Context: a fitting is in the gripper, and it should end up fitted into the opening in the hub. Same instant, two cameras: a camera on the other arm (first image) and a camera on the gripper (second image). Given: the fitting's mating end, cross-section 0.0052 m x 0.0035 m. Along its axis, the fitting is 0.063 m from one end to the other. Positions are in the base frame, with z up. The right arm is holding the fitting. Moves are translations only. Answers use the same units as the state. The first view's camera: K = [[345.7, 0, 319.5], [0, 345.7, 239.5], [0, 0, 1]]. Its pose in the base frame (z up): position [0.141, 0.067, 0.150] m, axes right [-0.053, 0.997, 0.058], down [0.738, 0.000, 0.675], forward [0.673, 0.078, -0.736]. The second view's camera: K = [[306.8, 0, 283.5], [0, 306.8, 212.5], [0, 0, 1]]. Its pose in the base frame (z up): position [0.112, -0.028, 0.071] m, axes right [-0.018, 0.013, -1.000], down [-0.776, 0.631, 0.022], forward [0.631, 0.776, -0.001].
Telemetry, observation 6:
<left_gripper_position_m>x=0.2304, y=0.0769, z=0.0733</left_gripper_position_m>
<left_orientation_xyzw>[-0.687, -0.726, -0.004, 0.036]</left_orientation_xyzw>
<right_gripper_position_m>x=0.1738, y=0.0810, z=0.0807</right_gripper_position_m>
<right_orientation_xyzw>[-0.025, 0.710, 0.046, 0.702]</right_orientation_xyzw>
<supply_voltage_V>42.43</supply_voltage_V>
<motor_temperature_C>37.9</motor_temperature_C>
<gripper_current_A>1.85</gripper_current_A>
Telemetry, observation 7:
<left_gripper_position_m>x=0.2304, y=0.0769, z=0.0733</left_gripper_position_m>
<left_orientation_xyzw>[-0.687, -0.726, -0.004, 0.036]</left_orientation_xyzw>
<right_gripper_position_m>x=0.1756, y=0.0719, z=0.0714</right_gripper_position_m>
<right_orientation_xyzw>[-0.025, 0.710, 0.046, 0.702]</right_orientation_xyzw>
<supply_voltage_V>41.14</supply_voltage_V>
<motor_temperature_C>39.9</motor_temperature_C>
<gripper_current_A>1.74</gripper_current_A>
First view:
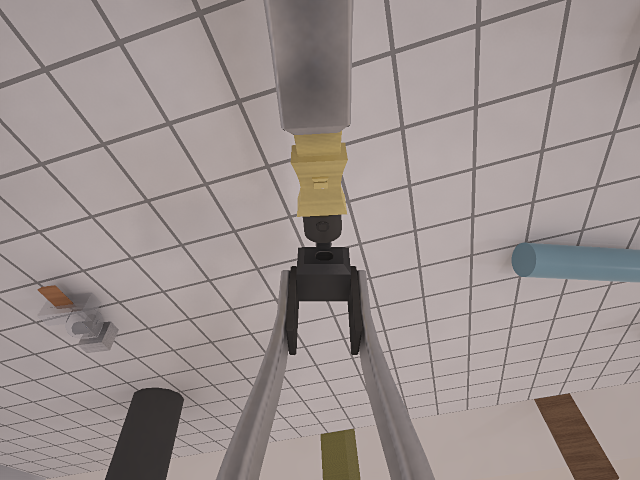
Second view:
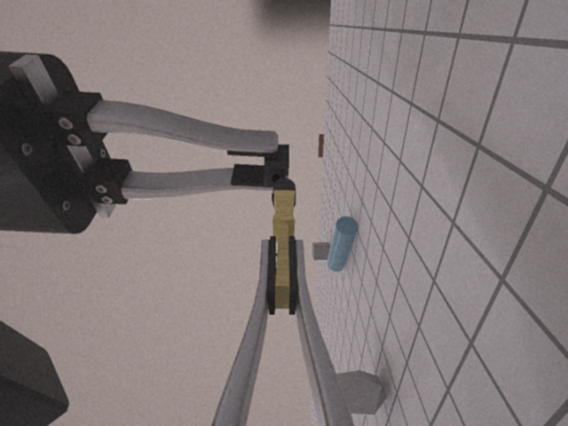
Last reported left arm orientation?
[-0.687, -0.726, -0.004, 0.036]
